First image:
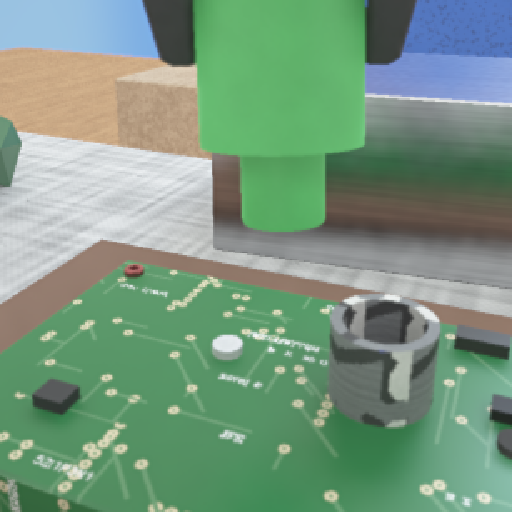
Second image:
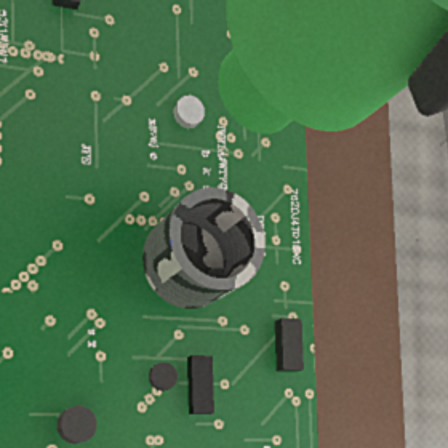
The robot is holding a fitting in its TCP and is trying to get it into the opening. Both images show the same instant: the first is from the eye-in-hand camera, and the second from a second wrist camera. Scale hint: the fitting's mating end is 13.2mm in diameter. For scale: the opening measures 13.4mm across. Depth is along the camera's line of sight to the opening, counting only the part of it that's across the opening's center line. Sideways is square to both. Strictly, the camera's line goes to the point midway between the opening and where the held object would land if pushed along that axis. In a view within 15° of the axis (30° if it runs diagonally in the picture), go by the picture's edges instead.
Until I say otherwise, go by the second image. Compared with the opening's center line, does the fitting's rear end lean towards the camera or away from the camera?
Away
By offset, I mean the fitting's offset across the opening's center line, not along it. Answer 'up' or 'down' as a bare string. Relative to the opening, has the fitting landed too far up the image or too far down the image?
up
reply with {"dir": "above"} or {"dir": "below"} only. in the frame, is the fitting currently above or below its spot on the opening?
{"dir": "above"}
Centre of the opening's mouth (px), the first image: (384, 320)
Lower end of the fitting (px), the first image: (283, 221)
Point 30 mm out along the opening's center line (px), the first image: (399, 136)
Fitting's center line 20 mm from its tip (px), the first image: (281, 94)
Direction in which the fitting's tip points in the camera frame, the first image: [0.02, 0.98, 0.19]
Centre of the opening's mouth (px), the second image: (218, 238)
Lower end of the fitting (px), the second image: (254, 93)
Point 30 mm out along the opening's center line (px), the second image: (318, 161)
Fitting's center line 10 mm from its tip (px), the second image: (296, 52)
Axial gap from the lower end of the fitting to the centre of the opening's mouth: 0.0141 m
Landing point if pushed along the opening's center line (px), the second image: (214, 136)
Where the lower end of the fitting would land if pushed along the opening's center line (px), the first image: (282, 299)
